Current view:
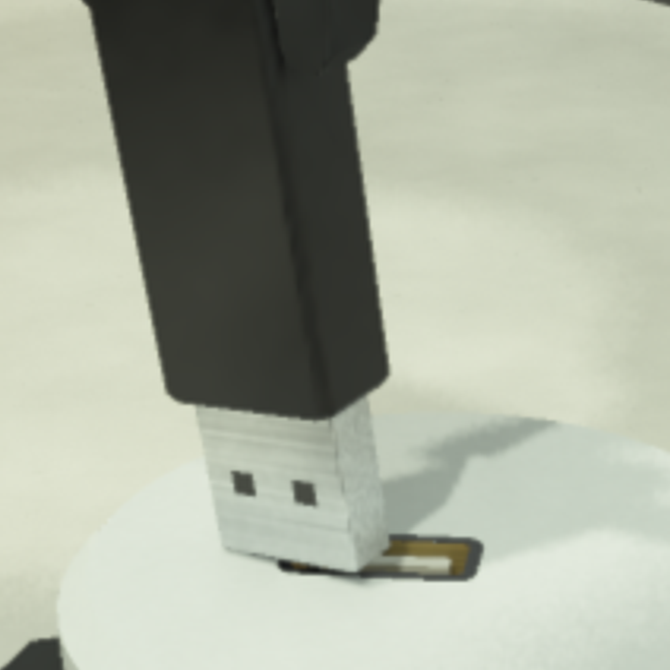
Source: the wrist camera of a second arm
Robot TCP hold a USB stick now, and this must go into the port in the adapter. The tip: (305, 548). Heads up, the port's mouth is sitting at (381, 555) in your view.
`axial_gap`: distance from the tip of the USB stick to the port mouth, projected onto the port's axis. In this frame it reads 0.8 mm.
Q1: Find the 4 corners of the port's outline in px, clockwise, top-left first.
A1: (303, 536), (470, 544), (462, 575), (290, 567)

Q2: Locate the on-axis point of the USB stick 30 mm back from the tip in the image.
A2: (233, 126)

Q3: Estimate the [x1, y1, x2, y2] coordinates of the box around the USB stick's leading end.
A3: [220, 524, 392, 575]

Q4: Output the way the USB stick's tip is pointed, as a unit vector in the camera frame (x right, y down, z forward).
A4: [0.12, 0.87, 0.48]

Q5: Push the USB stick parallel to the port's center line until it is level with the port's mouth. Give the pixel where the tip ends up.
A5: (306, 558)

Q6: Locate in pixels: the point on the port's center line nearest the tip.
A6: (380, 545)

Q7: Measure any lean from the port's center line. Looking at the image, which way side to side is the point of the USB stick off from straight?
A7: Right

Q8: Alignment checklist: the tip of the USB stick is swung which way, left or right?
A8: right

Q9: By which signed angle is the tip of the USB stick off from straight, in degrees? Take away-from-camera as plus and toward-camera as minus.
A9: -2°

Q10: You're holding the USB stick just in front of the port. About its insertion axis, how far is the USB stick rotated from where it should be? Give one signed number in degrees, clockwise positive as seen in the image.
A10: +25°

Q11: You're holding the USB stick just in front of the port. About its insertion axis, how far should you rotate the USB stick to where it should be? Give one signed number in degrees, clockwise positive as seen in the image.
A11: -25°

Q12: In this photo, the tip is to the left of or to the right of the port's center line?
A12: left

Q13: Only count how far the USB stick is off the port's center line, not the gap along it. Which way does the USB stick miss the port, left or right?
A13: left
